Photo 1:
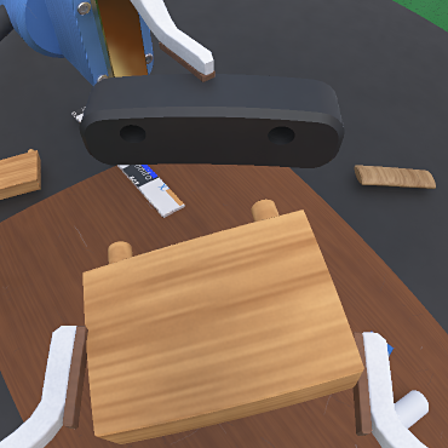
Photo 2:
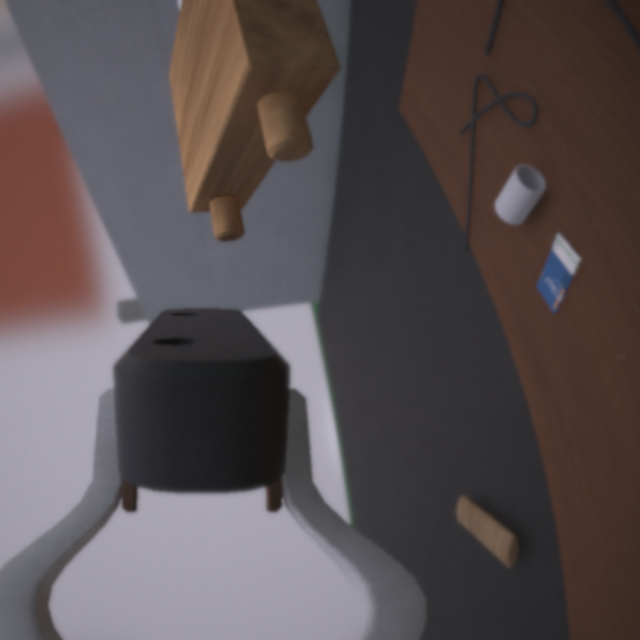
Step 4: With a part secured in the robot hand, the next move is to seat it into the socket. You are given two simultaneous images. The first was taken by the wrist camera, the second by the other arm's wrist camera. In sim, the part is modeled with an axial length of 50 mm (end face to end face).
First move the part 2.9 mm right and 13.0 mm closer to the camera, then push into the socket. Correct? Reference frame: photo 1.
No. Tilt the part's back end 12° left and 9° farther from the camera, pivoting on its leading end. Turn it 10° clockwise, as seen from its back end. Then make that move, and guide it straight in.
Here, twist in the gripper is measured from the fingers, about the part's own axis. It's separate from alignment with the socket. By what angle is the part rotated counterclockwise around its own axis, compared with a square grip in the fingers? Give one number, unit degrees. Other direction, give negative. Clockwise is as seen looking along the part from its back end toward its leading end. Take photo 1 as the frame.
11
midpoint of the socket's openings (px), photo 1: [206, 133]
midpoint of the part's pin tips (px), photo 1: [189, 226]
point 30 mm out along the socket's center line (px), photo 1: [201, 228]
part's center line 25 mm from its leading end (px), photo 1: [207, 308]
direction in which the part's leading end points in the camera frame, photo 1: [-0.20, -0.87, 0.45]
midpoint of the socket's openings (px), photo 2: [182, 324]
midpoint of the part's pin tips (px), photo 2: [254, 204]
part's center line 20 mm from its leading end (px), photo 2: [235, 108]
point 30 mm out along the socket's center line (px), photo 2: [182, 163]
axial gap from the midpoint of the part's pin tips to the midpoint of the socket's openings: 21.7 mm
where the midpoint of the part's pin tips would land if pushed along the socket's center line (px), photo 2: [253, 327]
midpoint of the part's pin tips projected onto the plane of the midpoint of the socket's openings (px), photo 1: [194, 163]
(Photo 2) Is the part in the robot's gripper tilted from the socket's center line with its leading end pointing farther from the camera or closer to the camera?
closer
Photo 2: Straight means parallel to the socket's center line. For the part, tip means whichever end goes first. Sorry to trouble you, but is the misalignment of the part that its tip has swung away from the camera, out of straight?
No
